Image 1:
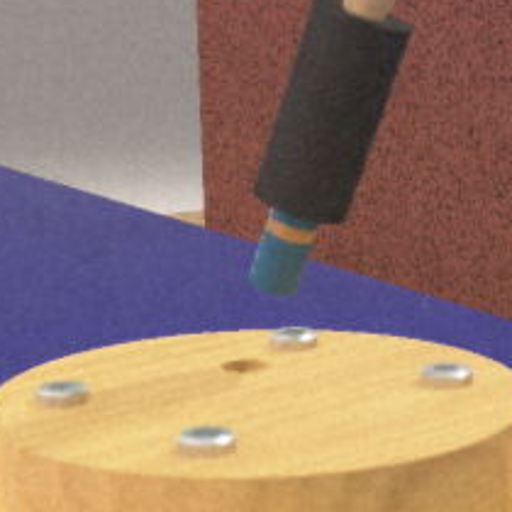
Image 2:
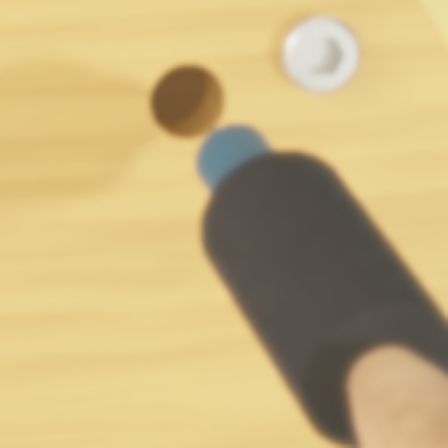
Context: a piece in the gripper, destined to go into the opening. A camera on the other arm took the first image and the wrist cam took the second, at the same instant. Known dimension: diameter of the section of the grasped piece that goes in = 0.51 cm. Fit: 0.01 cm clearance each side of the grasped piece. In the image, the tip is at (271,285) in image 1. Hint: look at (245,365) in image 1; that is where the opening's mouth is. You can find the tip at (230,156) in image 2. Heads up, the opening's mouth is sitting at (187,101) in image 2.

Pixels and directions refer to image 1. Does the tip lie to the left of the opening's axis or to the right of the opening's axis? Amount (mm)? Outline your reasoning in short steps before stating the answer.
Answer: Tip at (271,285), opening at (245,365)
Gap along the axis ≈ 8.7 mm
Pushed straight in, it lands at (273,367)
Its miss has a component of 28.3 px right
Scale that way ≈ 9.48 px/mm
Offset = 28.3 / 9.48 = 3.0 mm
So: right, 3.0 mm
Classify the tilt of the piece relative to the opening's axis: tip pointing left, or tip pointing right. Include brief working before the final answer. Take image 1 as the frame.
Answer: Tip at (271,285)
20 mm back along its center line: (333,101)
If it were straight, that would be at (267,88)
The difference has a component of 65.6 px right
At about 10.15 px/mm, that's 65.6 / 10.15 = 6.5 mm
Its rear end leans asin(6.5 / 20) = 19° that way, so its tip points left
So: left
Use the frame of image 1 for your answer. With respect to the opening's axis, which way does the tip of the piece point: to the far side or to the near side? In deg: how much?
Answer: far side, 9°
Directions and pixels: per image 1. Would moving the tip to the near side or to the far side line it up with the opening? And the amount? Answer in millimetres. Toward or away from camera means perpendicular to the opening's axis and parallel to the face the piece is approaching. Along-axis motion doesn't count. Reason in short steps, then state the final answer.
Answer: Tip at (271,285), opening at (245,365)
Gap along the axis ≈ 8.7 mm
Pushed straight in, it lands at (273,367)
Its miss has a component of 2.5 px to the near side
Scale that way ≈ 2.38 px/mm
Offset = 2.5 / 2.38 = 1.1 mm
So: far side, 1.1 mm
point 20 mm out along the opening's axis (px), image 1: (239,175)
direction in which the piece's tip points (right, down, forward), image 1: [-0.28, 0.85, 0.45]
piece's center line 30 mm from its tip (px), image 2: (390,388)
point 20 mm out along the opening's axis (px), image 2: (231,139)
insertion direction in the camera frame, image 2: [0.00, -0.24, 0.97]
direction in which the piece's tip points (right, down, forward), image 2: [-0.17, -0.52, 0.83]
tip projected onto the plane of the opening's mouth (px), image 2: (211,138)
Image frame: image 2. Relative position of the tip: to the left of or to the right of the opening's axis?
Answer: right
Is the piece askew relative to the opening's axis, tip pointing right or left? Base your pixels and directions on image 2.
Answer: left
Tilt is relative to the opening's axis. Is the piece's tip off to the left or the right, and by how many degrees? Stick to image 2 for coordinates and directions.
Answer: The left, 10°
